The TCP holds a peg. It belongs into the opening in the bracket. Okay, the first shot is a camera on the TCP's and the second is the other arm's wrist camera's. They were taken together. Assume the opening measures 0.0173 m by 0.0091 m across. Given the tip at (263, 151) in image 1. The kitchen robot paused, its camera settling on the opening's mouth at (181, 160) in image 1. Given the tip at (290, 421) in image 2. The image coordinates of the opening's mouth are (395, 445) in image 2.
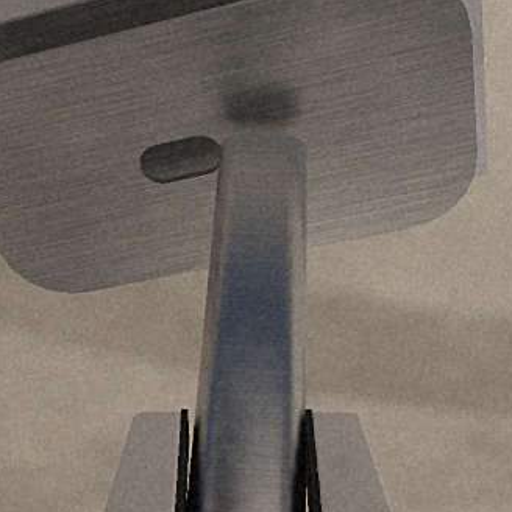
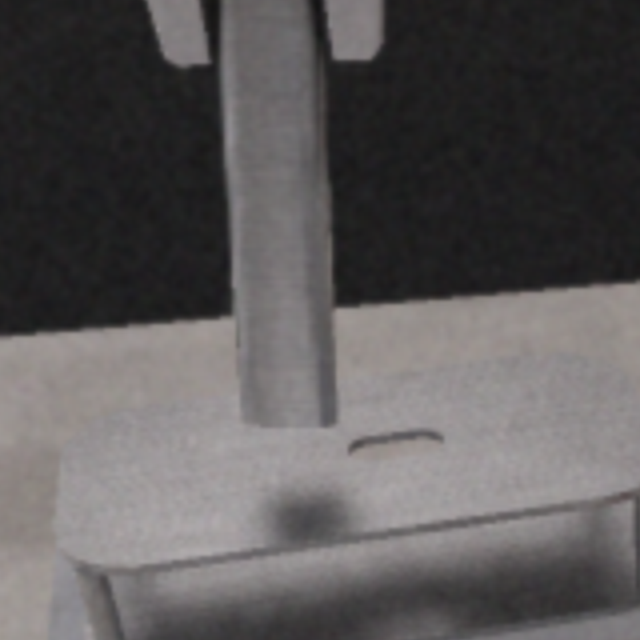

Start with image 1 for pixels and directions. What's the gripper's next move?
Tilt the peg's tail end 3° to the right and 13° toward the viewer, pivoting on its tip. Turn it 14° anticlockwise, as seen from its tail end. Shift the peg 16.0 mm to the left and 7.6 mm away from the viewer. Then guide it straight in.

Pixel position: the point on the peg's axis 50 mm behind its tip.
(252, 379)

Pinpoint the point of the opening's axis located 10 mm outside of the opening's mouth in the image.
(178, 187)

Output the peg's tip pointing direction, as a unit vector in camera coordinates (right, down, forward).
[0.06, -0.82, 0.58]

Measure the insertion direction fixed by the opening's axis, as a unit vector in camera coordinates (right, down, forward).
[0.00, -0.67, 0.74]

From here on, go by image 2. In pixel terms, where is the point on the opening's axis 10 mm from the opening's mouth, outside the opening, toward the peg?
(389, 393)

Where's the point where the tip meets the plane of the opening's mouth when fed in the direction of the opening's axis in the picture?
(297, 467)

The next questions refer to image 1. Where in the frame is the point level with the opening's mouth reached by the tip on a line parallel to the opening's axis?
(262, 128)

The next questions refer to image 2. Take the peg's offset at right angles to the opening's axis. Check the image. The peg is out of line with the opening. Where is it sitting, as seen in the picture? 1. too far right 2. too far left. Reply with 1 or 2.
2

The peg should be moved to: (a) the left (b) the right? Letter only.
b
